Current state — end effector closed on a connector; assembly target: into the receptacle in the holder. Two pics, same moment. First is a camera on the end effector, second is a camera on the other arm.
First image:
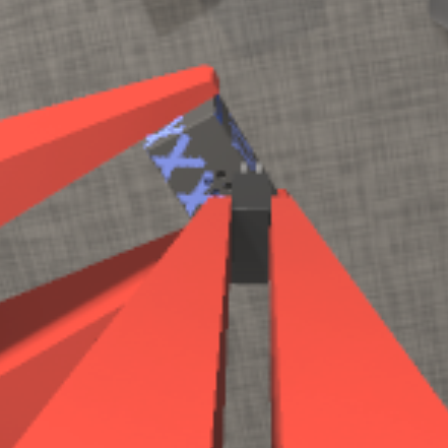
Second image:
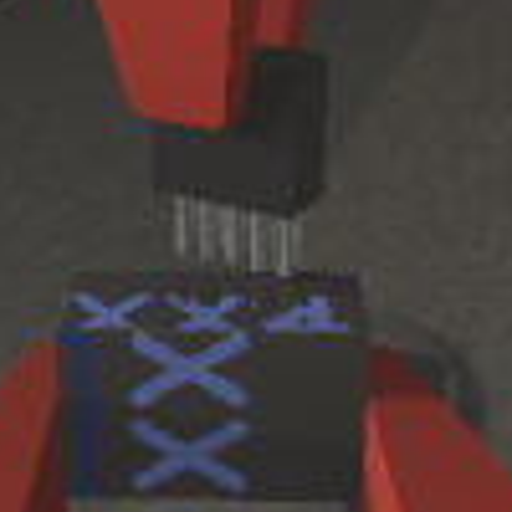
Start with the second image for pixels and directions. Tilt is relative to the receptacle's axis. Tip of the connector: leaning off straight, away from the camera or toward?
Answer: Away

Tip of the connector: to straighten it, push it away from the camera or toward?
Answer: Toward

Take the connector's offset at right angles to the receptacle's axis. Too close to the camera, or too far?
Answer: Too far.

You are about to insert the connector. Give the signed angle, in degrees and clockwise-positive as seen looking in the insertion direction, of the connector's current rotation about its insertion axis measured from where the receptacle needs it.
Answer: +30°
